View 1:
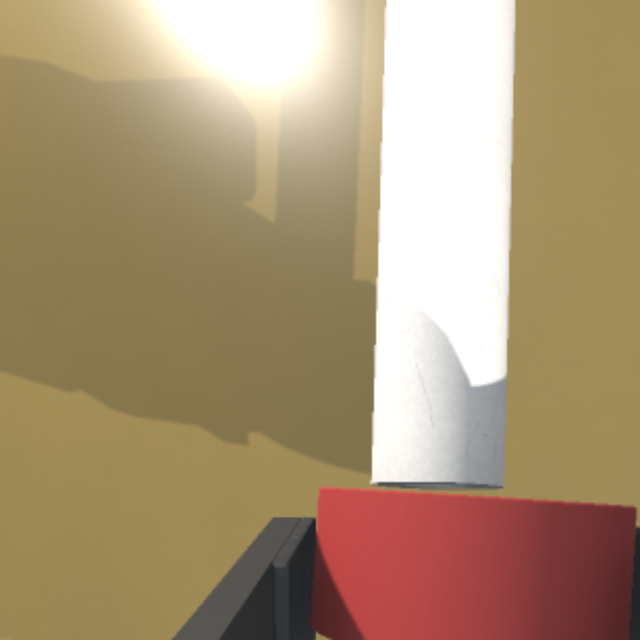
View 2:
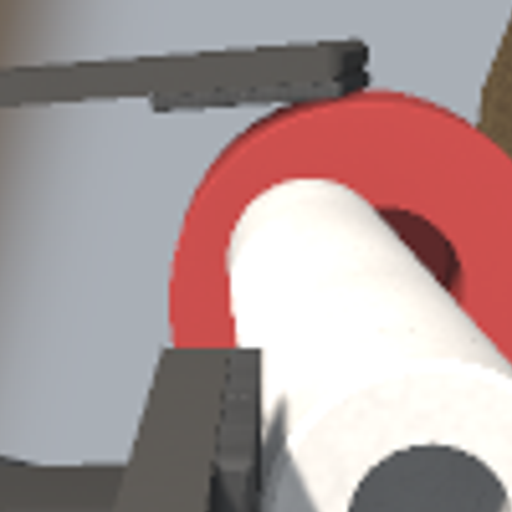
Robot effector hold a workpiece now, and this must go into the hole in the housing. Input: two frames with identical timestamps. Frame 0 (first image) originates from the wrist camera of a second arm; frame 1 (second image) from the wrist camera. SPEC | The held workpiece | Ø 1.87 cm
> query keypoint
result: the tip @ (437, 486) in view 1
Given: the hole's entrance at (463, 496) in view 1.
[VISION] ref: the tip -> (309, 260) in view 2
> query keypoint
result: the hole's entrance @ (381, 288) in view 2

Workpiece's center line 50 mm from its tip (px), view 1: (446, 139)
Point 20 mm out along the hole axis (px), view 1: (471, 365)
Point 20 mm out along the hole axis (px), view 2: (394, 323)
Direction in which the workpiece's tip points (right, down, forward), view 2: [-0.01, -0.16, 0.99]
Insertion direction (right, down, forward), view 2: [0.02, -0.20, 0.98]
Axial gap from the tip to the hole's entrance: 1.2 mm
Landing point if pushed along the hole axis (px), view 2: (309, 258)
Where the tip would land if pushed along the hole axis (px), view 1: (436, 494)
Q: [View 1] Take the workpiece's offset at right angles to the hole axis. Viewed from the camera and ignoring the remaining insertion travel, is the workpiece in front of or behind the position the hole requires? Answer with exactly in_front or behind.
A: in_front
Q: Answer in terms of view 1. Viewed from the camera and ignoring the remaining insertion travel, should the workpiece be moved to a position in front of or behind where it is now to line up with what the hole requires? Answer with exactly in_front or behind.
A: behind
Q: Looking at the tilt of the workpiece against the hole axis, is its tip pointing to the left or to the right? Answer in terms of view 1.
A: Right
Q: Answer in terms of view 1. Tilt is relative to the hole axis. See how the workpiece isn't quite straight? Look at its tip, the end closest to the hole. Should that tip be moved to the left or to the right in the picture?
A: Left
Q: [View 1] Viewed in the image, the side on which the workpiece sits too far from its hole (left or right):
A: Left
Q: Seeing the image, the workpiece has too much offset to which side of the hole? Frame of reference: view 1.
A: The left
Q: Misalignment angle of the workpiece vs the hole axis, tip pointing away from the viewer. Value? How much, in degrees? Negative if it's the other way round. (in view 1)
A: -2
